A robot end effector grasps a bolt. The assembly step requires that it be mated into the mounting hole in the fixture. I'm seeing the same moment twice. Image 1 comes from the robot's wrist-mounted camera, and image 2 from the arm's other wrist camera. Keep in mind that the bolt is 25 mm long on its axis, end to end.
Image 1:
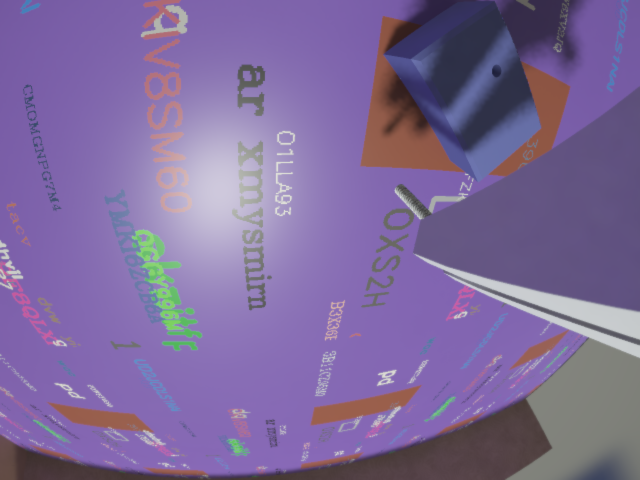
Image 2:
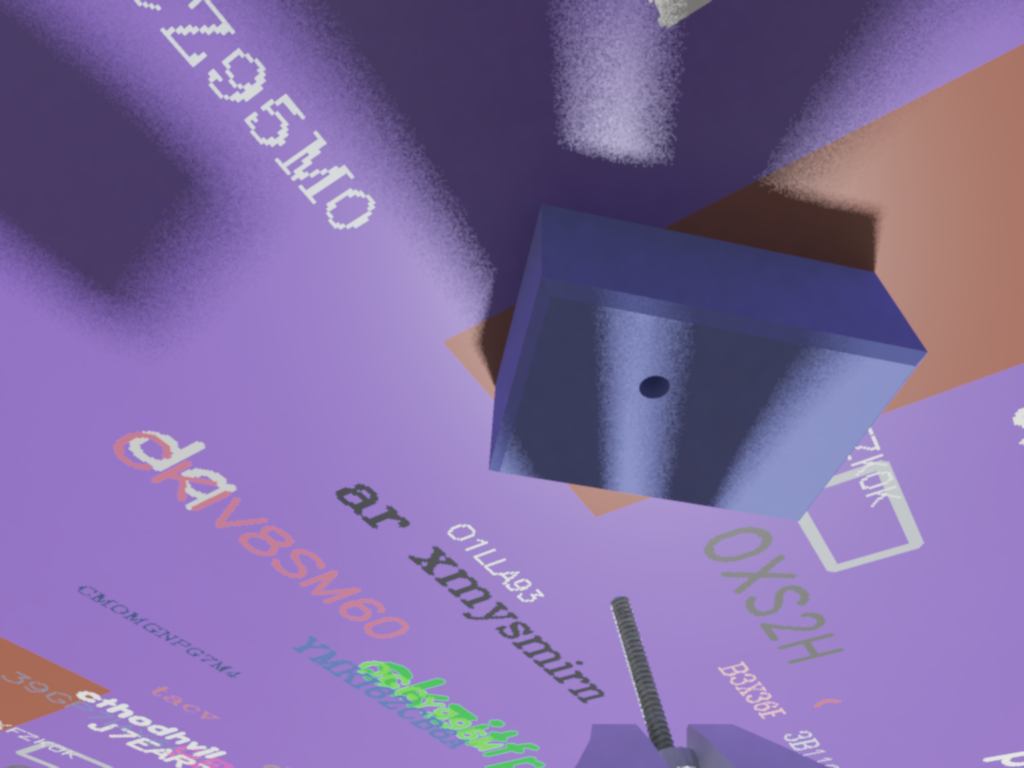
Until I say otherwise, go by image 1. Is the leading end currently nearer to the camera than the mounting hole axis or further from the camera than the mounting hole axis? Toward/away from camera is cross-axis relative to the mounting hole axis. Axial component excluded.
Nearer
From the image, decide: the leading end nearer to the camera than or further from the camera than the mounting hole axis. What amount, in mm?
Nearer, 12 mm
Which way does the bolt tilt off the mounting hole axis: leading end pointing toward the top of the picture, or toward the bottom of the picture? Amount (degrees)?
Up, 2°
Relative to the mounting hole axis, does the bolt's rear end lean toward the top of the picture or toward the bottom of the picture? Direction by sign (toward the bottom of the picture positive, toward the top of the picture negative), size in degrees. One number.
2
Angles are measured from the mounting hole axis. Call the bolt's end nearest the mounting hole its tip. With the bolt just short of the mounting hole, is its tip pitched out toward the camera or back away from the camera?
Out toward the camera
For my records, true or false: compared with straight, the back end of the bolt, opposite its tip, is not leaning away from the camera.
False
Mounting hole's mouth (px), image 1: (496, 71)
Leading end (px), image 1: (399, 188)
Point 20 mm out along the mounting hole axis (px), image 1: (556, 90)
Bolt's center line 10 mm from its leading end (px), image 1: (421, 211)
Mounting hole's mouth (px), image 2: (654, 387)
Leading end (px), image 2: (619, 600)
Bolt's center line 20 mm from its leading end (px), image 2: (660, 736)
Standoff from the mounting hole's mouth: 1 mm
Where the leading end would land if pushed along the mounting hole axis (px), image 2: (618, 593)
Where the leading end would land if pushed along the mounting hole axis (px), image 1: (397, 186)
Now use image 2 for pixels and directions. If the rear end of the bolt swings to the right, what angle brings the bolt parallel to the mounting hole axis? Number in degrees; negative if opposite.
-10
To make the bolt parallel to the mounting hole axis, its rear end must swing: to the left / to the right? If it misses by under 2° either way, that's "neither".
Left
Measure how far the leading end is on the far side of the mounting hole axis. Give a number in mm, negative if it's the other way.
41
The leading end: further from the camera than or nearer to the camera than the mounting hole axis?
Further
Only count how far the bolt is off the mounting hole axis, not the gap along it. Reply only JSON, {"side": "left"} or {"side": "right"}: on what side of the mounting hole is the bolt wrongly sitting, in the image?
{"side": "left"}
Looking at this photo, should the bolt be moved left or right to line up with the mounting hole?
It should be moved right.
